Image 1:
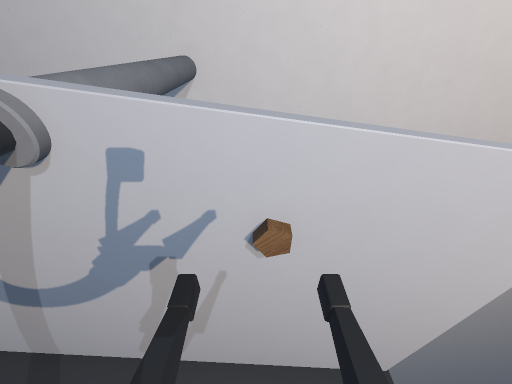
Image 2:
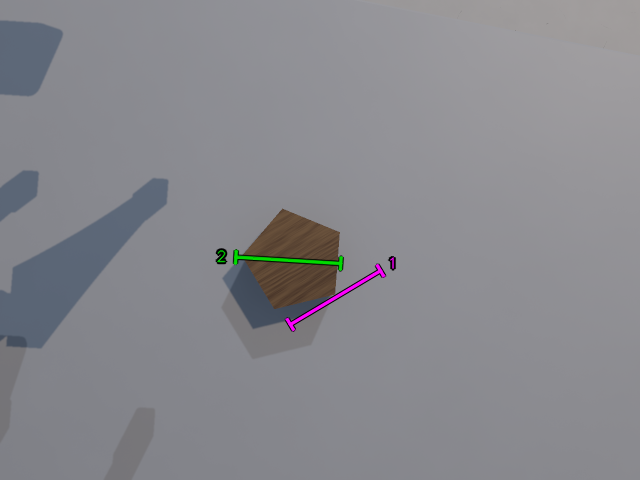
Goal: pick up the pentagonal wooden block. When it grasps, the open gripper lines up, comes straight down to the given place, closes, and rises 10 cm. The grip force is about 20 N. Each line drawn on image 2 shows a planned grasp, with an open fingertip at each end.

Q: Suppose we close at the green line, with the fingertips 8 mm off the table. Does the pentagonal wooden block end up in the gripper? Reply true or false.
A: true
